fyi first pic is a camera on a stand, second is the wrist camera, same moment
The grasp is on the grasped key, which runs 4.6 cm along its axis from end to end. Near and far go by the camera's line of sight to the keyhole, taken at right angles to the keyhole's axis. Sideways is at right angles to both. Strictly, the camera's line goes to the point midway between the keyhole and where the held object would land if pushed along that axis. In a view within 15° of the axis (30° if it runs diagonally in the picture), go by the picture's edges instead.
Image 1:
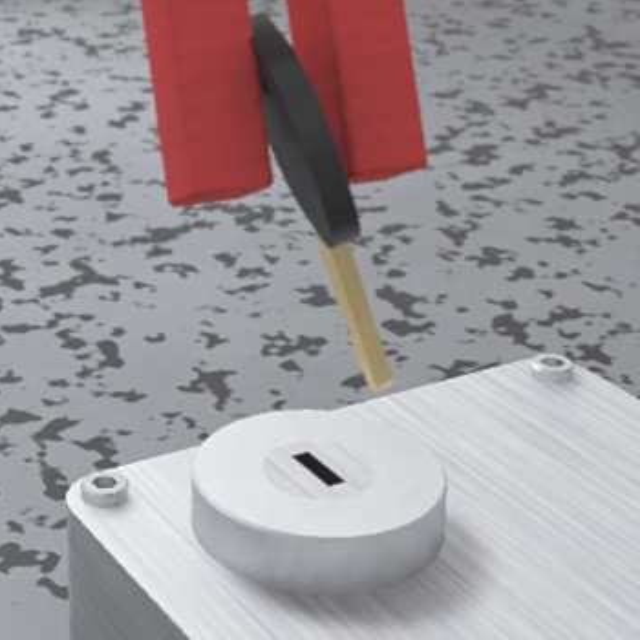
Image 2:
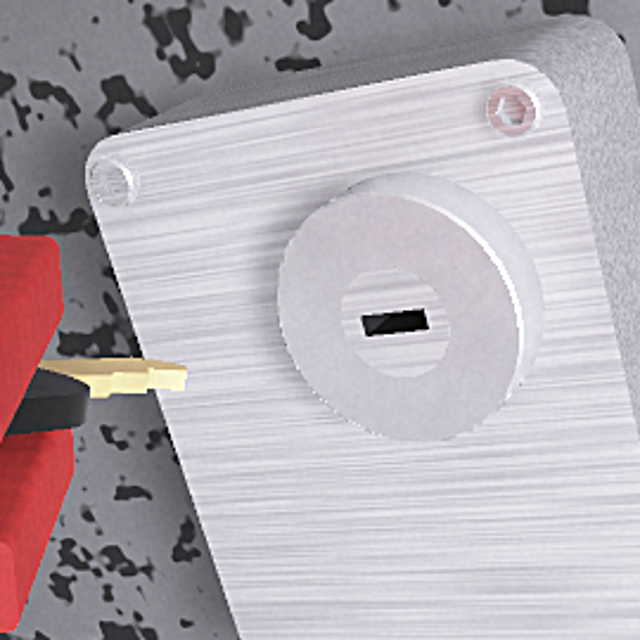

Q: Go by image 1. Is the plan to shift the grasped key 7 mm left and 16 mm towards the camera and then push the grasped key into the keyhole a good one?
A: No. That move goes the wrong way. Swing the grasped key's rear end 17° right and 13° away from the camera, pivoting on its tip. Roll it 17° counterclockwise, as seen from its rear end. Shift the grasped key 7 mm left and 16 mm away from the camera. Then guide it straight in.
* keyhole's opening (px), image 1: [318, 469]
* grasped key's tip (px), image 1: [379, 383]
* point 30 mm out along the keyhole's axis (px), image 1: [328, 247]
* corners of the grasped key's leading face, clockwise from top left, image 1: [367, 381], [384, 374], [391, 385], [374, 393]
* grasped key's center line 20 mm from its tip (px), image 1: [331, 240]
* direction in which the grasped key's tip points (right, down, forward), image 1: [0.35, 0.81, 0.48]
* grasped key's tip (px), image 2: [176, 373]
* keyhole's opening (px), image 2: [394, 322]
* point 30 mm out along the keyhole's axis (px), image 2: [272, 433]
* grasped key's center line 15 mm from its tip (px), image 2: [85, 378]
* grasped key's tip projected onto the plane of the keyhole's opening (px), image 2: [266, 306]
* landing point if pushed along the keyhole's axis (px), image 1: [369, 541]
